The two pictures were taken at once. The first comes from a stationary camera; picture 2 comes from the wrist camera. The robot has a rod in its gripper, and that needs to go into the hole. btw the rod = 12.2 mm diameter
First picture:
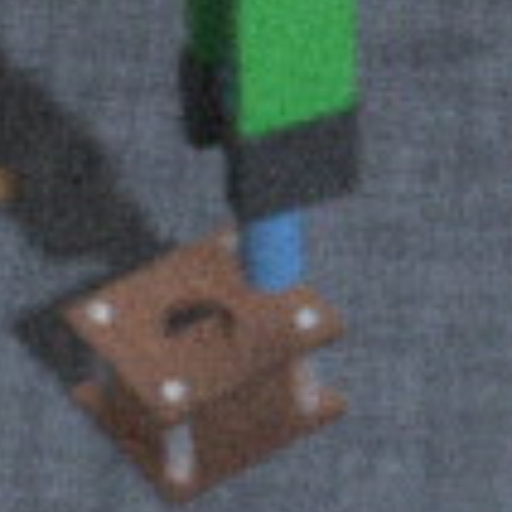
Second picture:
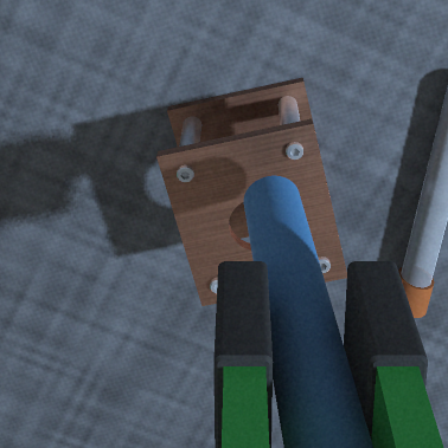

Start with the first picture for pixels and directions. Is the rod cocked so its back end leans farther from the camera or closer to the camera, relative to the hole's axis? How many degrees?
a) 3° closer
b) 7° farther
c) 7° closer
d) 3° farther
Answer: c

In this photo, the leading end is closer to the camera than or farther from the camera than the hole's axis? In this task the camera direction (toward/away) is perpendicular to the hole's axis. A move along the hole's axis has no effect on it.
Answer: Farther

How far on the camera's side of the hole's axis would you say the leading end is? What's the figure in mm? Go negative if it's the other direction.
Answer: -3

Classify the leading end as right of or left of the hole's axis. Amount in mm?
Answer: 15 mm right

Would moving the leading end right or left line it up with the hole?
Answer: Left
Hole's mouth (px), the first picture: (197, 324)
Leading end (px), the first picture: (269, 267)
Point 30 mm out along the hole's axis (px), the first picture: (191, 214)
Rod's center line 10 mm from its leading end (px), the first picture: (267, 235)
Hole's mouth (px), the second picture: (259, 224)
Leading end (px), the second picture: (271, 199)
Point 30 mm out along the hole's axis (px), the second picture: (264, 318)
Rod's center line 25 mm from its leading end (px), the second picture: (291, 286)
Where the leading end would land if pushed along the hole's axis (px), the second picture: (269, 170)
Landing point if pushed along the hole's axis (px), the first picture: (270, 309)
